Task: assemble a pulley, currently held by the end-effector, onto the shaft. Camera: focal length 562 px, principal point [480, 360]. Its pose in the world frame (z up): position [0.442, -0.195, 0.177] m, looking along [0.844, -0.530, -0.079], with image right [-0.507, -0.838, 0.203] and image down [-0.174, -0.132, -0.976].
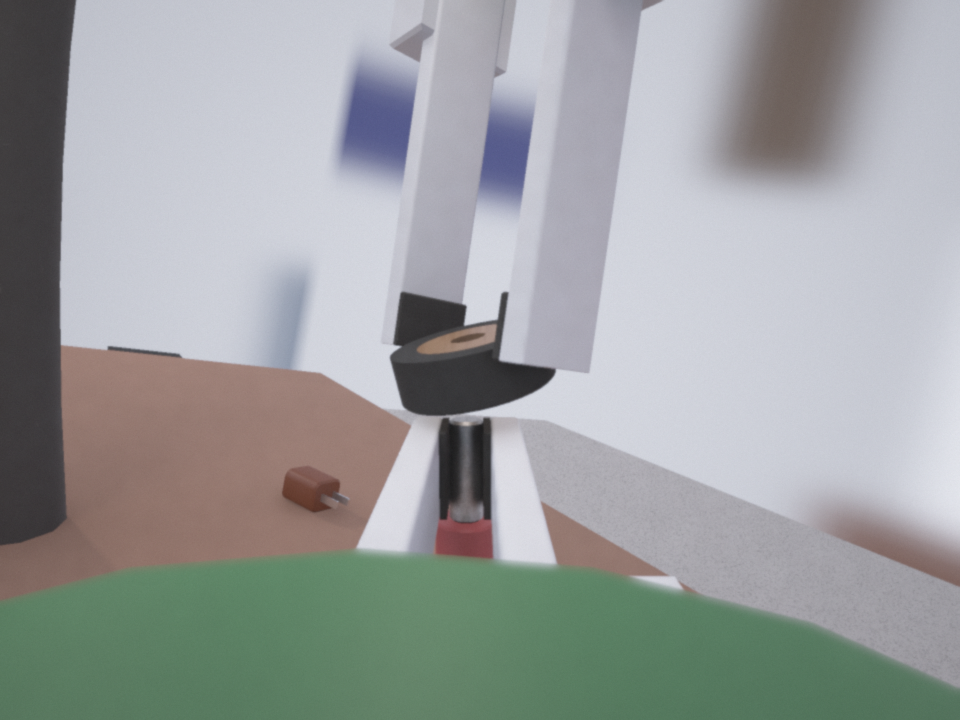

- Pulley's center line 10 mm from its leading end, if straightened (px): [479, 348]
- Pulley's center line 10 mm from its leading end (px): [470, 349]

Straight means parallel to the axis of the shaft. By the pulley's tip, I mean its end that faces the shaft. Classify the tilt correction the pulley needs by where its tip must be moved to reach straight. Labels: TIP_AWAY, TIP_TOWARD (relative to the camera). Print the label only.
TIP_TOWARD

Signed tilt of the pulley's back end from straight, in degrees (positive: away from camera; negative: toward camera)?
-8°
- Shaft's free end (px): [466, 419]

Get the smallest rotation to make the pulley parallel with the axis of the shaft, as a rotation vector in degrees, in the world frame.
[15, 0, -1]
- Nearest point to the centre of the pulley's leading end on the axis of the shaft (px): [466, 387]
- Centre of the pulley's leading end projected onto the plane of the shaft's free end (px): [479, 418]
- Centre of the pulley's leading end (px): [479, 387]
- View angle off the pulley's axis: 74 degrees
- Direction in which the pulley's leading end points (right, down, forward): [0.22, 0.95, 0.22]

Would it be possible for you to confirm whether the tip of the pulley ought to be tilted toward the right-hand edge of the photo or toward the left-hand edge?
It ought to be tilted toward the left-hand edge.
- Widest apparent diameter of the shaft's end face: 29 px
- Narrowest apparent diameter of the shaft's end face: 6 px

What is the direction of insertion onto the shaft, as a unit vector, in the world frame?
[-0.09, -0.18, -0.98]
